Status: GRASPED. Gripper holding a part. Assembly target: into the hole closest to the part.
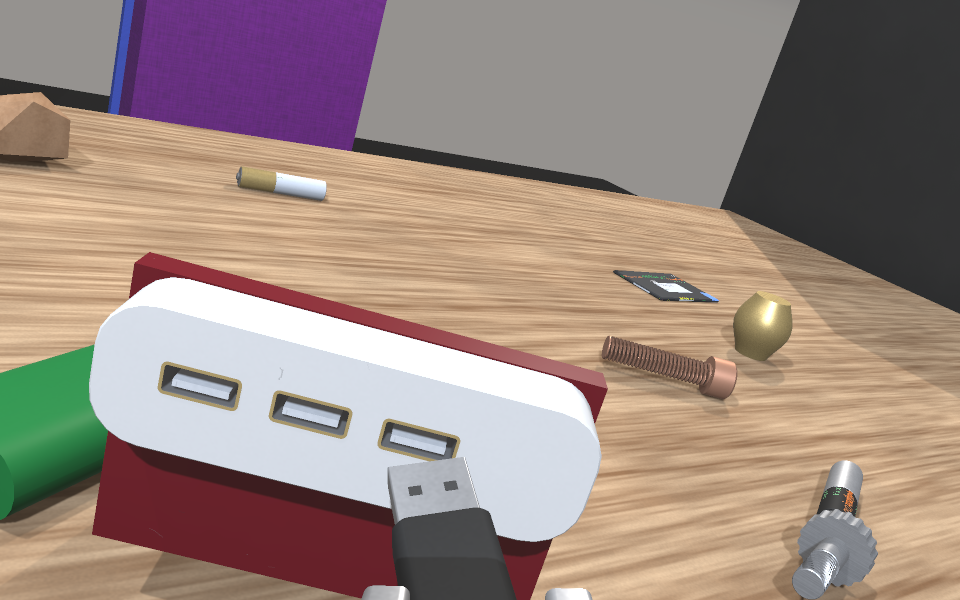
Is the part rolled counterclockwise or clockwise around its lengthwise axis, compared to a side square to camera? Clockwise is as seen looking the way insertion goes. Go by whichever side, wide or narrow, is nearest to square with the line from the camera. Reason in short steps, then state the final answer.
Across its tip, its midline runs from (387, 476) to (464, 465)
Square to the camera, that would run from (388, 481) to (464, 461)
So it's rolled about 10° clockwise
=> Clockwise
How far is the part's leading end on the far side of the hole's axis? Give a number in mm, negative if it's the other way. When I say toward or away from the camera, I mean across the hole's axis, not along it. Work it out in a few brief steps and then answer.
Tip at (426, 471), hole at (418, 442)
Gap along the axis ≈ 14.2 mm
Pushed straight in, it lands at (431, 427)
Its miss has a component of 16.4 px toward the camera
Scale that way ≈ 5.25 px/mm
Offset = 16.4 / 5.25 = 3.1 mm
=> -3.1
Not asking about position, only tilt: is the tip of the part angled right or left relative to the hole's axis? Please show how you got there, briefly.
Tip at (426, 471)
20 mm back along its center line: (452, 578)
If it were straight, that would be at (416, 550)
The difference has a component of 40.0 px right
At about 7.54 px/mm, that's 40.0 / 7.54 = 5.3 mm
Its tail end leans asin(5.3 / 20) = 15° that way, so its tip points left
=> Left
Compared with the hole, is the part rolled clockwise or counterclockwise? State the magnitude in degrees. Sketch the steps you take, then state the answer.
Across its tip, its midline runs from (387, 476) to (464, 465)
Matched to the hole, that would run from (388, 468) to (462, 473)
So it's rolled about 15° counterclockwise
=> Counterclockwise, 15°
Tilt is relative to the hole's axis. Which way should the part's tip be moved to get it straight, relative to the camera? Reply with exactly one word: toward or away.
away
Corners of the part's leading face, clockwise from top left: (387, 465), (465, 455), (464, 476), (387, 486)
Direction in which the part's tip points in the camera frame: [-0.22, -0.55, 0.80]
